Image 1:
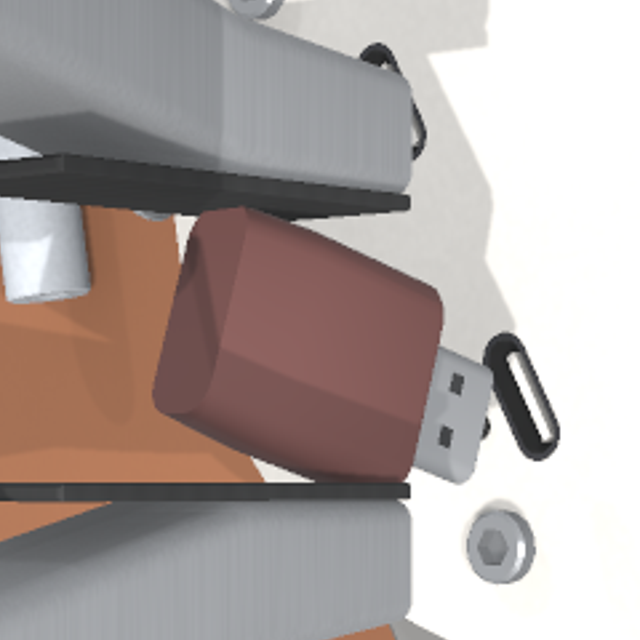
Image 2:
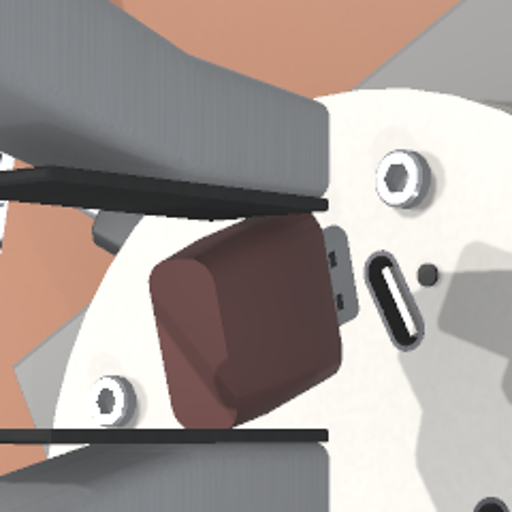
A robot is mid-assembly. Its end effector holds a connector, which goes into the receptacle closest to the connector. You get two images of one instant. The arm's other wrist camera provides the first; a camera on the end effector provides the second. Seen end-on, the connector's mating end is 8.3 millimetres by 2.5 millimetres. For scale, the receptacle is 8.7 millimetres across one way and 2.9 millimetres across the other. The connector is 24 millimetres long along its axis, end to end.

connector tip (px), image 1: (473, 426)
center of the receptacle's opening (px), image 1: (521, 396)
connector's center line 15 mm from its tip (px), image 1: (307, 354)
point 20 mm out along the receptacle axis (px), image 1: (326, 392)
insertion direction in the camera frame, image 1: [0.69, -0.01, 0.72]
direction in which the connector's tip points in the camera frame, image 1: [0.75, 0.29, 0.59]
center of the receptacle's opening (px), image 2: (393, 300)
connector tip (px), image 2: (342, 272)
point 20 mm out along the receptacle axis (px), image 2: (243, 287)
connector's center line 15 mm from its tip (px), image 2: (252, 317)
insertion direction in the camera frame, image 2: [0.67, 0.01, 0.75]
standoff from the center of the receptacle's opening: 6.2 mm
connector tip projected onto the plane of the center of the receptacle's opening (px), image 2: (386, 276)
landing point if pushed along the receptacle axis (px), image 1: (531, 427)
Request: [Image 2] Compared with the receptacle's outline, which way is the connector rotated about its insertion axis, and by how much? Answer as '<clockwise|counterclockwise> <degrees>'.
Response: clockwise 29
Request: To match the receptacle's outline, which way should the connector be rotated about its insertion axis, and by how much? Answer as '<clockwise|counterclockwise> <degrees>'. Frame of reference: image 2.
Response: counterclockwise 29
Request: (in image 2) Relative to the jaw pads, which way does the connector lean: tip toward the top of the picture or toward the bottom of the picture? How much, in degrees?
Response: 17 degrees up
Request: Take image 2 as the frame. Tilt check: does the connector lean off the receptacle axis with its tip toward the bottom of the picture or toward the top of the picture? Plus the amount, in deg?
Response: 16 degrees up
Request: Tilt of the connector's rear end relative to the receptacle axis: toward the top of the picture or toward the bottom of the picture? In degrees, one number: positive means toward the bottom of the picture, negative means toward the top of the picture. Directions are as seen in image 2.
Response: 16
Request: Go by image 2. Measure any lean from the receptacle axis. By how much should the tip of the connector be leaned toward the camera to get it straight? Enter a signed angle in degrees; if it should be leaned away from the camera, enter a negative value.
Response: 10°
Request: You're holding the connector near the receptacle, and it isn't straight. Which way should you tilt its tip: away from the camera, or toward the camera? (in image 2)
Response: toward
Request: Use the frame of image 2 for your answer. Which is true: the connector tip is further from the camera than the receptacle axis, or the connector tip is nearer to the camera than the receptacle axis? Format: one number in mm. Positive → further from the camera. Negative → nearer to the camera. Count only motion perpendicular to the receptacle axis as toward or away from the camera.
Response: 1.1
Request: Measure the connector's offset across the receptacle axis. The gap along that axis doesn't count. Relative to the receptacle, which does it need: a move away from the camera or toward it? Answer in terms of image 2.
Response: toward
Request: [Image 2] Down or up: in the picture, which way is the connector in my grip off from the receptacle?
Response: up
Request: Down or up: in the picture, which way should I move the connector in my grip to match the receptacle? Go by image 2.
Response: down
